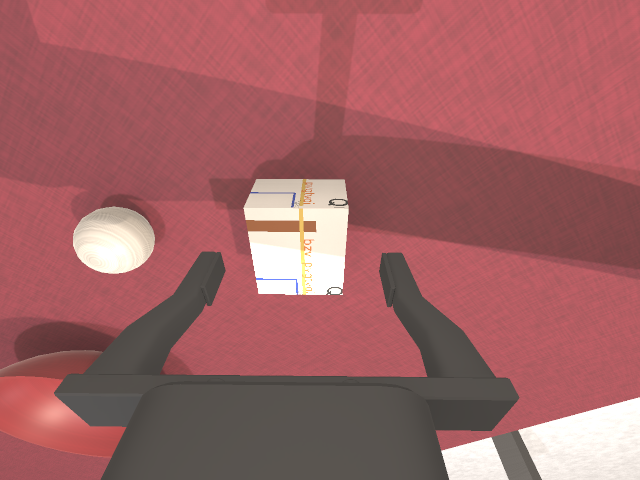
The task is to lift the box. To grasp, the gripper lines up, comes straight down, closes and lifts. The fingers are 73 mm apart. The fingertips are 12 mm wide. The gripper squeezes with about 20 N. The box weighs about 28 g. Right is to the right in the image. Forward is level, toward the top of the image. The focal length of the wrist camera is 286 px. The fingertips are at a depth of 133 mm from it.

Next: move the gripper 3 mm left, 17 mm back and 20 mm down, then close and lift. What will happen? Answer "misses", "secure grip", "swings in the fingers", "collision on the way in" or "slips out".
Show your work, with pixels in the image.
Open fingertips: [234, 259] and [365, 260]
Their height above the table: 37 mm
Way in: clear.
Between the pads: nothing. They close 3 mm short of it.
Answer: misses

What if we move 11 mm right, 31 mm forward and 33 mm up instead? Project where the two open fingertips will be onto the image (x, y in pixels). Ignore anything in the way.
[207, 255] and [446, 256]

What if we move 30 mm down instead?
[239, 225] and [371, 225]

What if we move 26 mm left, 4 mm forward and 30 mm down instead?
[190, 219] and [325, 219]
